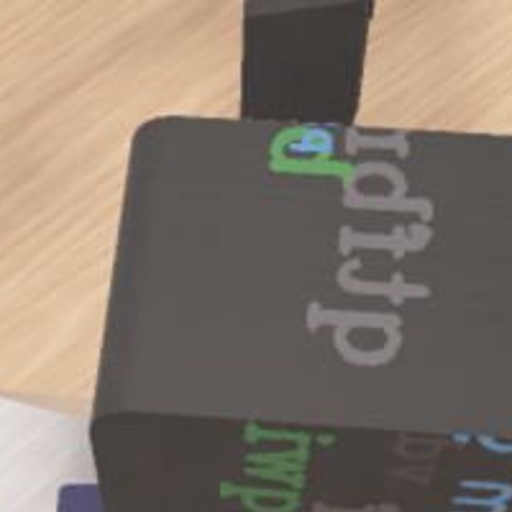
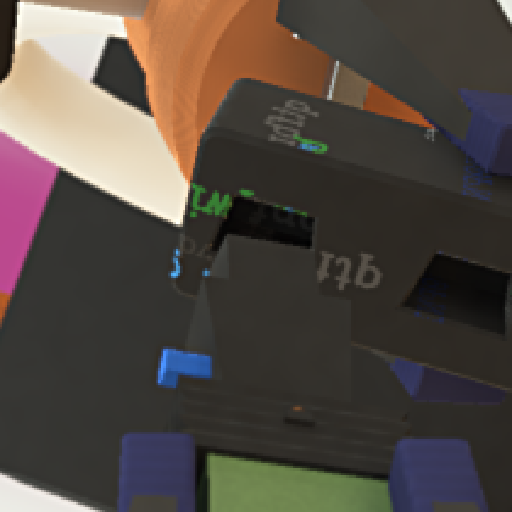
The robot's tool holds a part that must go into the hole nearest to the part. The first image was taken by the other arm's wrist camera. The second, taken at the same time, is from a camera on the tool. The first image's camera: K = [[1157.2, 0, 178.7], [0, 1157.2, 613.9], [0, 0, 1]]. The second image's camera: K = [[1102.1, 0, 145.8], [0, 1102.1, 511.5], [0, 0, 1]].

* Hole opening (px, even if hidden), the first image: [333, 250]
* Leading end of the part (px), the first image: [298, 91]
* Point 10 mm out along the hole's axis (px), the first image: [339, 154]
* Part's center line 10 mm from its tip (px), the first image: [305, 31]
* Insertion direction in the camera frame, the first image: [-0.10, 0.93, -0.36]
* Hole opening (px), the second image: [265, 237]
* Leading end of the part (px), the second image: [261, 270]
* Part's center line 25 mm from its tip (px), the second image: [271, 365]
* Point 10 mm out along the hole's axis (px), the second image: [254, 264]
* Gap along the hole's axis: 18.3 mm
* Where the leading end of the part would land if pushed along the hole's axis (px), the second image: [281, 219]
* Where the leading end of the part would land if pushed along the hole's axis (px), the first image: [284, 261]
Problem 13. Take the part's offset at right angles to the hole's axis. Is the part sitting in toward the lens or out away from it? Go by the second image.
in
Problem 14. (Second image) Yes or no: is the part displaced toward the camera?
Yes
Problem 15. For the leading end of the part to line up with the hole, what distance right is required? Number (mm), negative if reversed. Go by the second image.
-1.2
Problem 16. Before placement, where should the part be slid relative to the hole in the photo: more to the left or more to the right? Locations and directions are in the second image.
It should be slid more to the left.
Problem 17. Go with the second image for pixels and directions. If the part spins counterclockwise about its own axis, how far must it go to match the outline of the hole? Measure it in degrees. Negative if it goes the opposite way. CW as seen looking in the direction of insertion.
+1
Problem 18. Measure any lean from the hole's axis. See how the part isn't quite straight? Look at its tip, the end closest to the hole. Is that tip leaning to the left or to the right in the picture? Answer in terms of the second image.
Left
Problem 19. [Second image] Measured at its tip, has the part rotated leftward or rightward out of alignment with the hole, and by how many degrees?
Leftward, 14°
